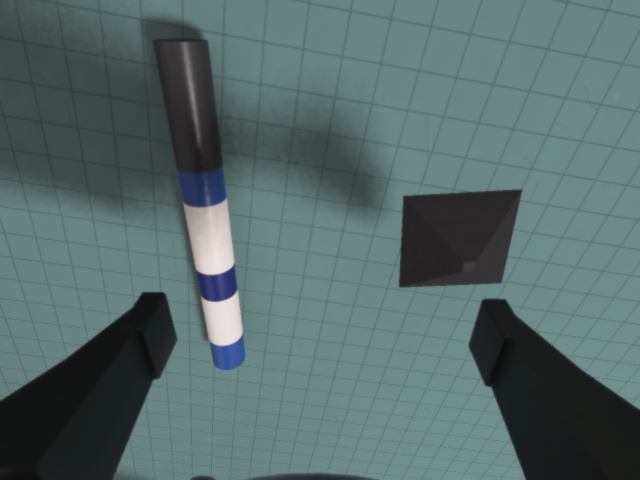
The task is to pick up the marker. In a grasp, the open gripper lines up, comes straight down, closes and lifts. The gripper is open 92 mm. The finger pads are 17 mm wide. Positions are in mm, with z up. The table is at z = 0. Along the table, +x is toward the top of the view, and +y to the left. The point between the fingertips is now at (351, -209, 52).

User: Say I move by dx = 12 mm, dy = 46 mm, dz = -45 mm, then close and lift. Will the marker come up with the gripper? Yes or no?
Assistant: Yes
